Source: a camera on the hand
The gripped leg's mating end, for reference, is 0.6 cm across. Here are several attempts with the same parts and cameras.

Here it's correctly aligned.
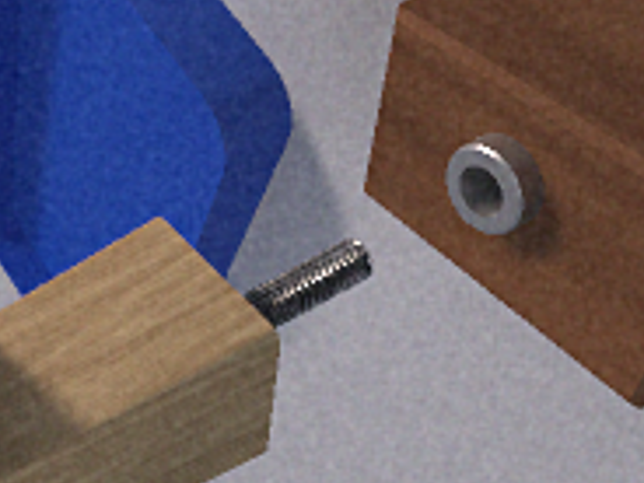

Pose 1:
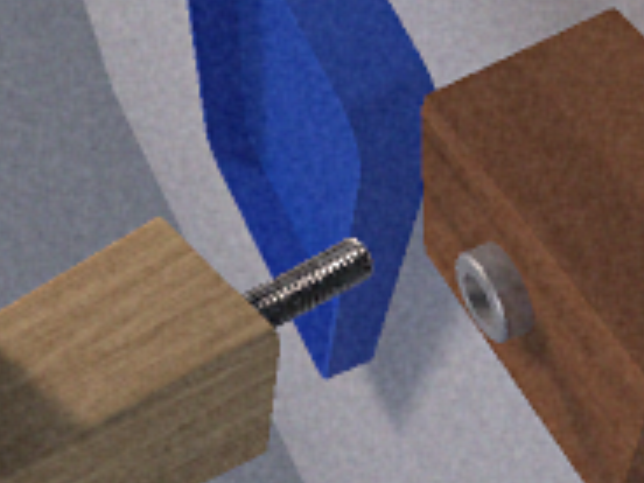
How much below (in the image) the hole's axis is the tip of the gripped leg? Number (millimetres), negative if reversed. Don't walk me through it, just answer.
-11.0
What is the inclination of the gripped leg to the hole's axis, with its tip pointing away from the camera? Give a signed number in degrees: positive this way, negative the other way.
19
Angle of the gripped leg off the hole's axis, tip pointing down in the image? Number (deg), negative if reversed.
-5

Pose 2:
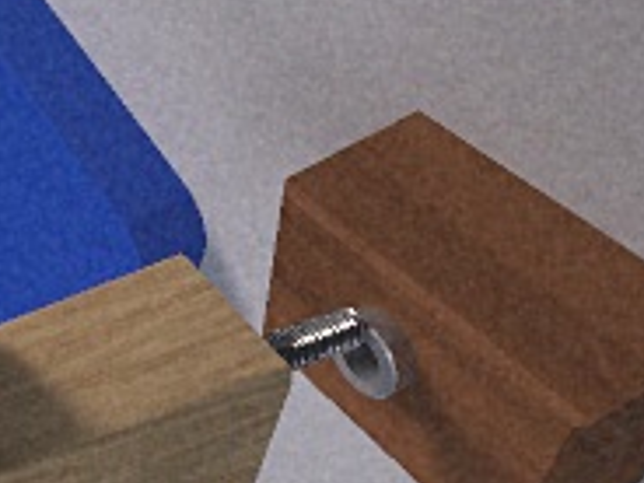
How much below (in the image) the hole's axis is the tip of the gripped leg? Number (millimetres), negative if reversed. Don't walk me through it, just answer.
-4.5
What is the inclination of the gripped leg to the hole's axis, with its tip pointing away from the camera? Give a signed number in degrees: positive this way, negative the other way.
7
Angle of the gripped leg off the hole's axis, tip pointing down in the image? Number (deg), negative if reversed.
7

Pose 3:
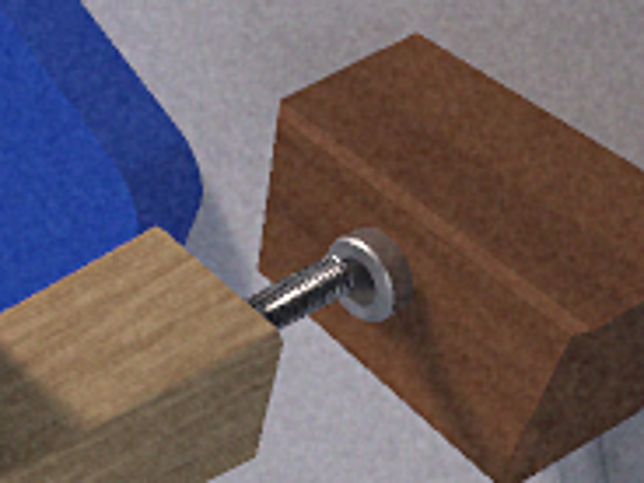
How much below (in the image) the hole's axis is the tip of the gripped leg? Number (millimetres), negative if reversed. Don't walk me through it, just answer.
-2.0
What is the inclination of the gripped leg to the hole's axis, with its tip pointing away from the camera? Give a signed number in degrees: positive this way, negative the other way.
4
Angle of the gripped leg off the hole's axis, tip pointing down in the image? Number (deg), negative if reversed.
0

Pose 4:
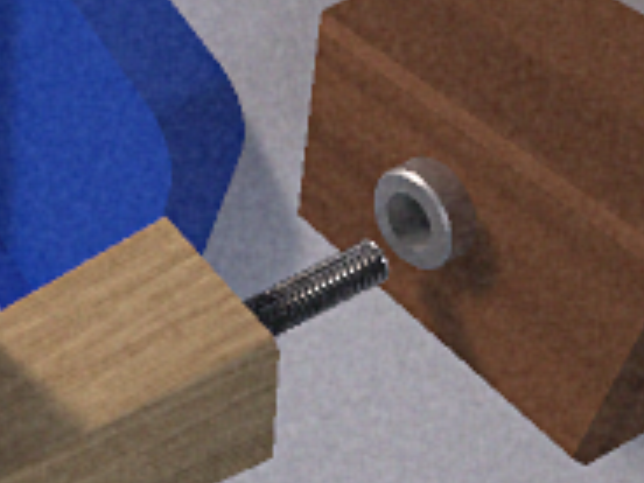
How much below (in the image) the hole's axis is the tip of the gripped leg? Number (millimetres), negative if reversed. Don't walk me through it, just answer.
2.2
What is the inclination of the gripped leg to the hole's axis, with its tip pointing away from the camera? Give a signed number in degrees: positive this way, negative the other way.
-3

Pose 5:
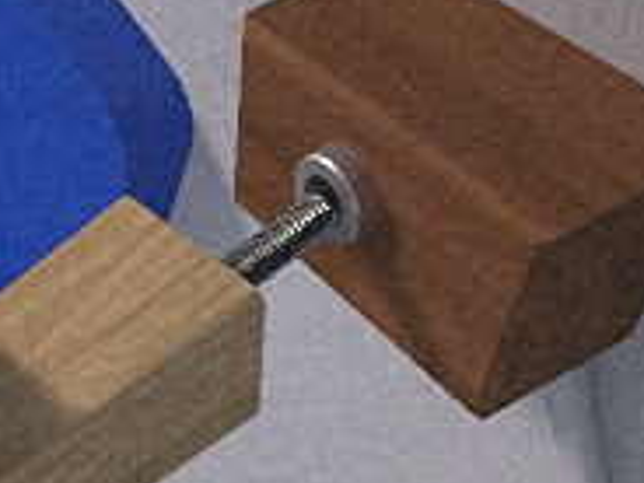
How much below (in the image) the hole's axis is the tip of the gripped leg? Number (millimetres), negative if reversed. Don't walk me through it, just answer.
1.1
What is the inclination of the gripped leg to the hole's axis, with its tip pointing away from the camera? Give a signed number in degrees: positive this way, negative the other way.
3
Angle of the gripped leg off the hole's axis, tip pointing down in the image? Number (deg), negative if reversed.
-8
